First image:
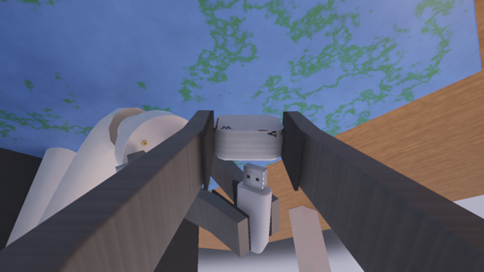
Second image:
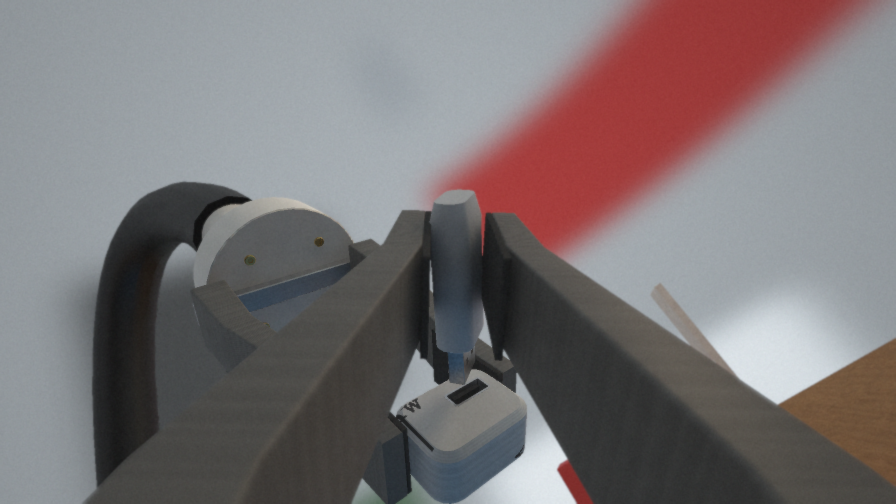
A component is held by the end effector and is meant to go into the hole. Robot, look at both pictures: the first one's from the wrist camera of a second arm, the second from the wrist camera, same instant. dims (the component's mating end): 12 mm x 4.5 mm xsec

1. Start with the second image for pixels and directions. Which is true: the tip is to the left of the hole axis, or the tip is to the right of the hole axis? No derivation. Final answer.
Left

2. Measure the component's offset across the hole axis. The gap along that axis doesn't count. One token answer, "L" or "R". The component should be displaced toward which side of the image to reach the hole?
R

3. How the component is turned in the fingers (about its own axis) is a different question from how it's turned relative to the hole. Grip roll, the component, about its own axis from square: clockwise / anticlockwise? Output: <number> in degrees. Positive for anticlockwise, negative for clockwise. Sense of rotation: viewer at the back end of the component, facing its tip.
-19

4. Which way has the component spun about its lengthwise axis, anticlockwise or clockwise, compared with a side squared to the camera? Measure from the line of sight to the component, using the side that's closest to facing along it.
Clockwise

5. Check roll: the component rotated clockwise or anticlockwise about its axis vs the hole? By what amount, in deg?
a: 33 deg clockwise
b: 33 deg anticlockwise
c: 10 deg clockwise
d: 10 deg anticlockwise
b

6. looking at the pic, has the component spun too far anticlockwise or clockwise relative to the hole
anticlockwise

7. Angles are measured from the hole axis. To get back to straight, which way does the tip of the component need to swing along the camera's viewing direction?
Away from the camera

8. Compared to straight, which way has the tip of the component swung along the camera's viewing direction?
Toward the camera

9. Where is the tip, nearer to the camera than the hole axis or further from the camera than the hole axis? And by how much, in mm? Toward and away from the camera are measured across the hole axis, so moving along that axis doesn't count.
0.4 mm further

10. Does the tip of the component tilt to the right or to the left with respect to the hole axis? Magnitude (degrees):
2 deg right

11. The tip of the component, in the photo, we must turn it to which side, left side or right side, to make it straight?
left

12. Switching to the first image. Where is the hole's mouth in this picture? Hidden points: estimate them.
[257, 153]

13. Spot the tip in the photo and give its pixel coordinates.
[255, 166]

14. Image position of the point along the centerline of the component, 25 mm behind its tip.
[253, 207]

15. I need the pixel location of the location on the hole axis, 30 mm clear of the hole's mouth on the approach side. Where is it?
[255, 202]

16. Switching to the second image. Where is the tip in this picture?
[462, 371]

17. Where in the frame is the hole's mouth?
[467, 391]

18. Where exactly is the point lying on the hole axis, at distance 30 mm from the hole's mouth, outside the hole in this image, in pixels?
[467, 300]

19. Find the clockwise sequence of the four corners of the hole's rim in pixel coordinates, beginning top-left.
[446, 396], [477, 378], [488, 386], [456, 405]

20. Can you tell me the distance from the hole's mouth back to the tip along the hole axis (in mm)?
6.8

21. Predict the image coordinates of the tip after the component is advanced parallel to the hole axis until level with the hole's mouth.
[462, 390]

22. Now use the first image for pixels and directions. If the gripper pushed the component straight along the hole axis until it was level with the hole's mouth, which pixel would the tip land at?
[255, 154]

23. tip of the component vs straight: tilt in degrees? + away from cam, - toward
+2°

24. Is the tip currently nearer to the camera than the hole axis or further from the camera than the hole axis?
Nearer

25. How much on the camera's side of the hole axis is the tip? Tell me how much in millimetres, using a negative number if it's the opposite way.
+1.3

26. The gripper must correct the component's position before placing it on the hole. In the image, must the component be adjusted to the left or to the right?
To the right

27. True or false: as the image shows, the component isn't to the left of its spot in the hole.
False
